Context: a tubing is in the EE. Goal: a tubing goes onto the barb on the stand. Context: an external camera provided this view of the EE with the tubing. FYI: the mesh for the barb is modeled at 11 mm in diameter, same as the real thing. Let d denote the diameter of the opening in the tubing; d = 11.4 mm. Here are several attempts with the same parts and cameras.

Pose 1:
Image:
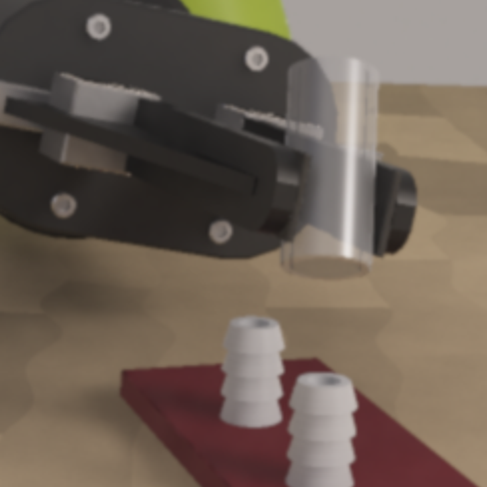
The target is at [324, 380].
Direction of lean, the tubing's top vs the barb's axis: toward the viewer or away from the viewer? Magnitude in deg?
Away, 29 degrees

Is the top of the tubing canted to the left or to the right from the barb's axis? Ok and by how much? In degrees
0 degrees

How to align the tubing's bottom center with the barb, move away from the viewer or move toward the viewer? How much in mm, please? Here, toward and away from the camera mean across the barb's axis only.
Toward, 2 mm

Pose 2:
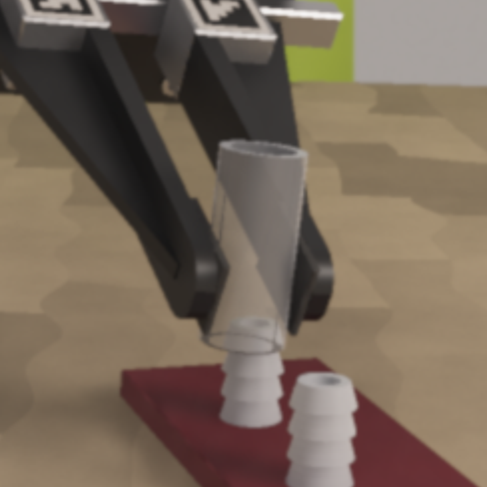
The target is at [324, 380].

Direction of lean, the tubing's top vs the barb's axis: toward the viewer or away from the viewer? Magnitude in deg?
Away, 2 degrees

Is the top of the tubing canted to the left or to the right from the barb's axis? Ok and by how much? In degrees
Right, 4 degrees

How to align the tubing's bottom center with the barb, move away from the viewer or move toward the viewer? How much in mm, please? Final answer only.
Toward, 16 mm

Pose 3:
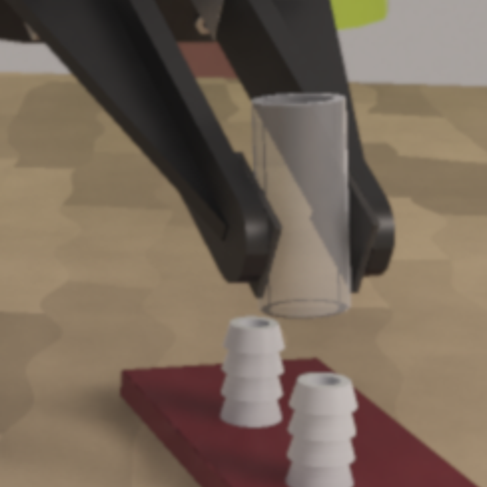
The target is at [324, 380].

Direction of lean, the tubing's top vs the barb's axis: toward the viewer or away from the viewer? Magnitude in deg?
Away, 2 degrees

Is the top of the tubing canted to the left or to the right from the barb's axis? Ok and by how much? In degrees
Left, 4 degrees

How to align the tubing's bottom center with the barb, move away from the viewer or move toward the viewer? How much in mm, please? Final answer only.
Away, 2 mm

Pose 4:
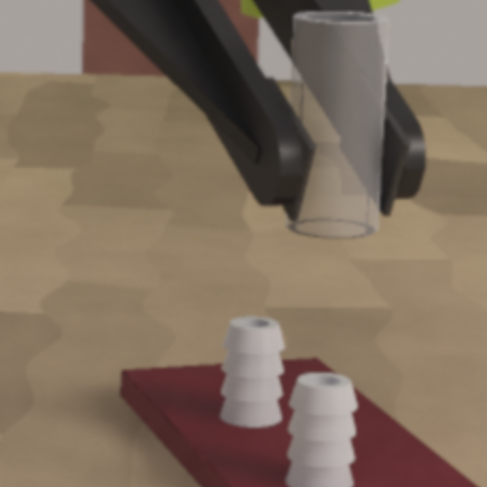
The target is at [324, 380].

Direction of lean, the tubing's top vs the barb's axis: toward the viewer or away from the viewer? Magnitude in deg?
0 degrees

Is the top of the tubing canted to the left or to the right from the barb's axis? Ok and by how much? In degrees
0 degrees

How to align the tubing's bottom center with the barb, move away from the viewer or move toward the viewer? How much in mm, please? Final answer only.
0 mm

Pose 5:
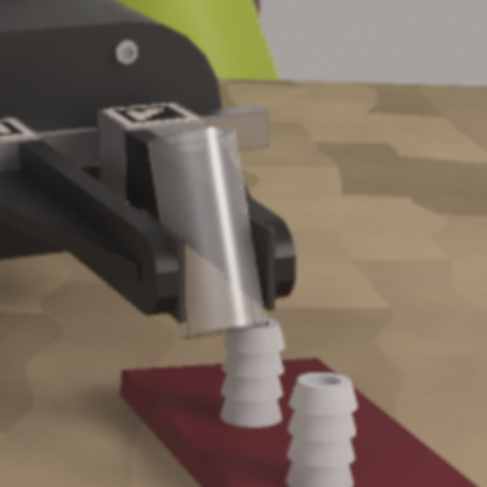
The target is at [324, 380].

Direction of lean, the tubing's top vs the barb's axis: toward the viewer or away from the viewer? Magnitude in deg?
Away, 19 degrees

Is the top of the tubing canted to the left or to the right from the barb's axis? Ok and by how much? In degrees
Left, 11 degrees

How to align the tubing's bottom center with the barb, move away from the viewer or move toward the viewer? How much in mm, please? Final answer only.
Toward, 13 mm

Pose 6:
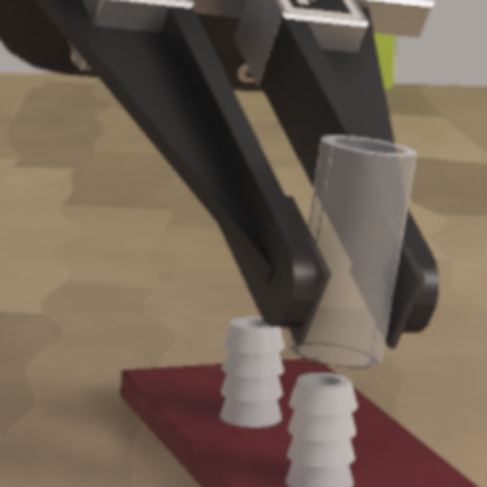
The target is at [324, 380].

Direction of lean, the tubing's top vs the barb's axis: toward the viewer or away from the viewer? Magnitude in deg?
Away, 2 degrees

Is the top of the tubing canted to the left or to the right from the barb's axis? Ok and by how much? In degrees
Right, 6 degrees

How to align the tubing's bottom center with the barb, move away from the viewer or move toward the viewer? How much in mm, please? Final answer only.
Away, 9 mm
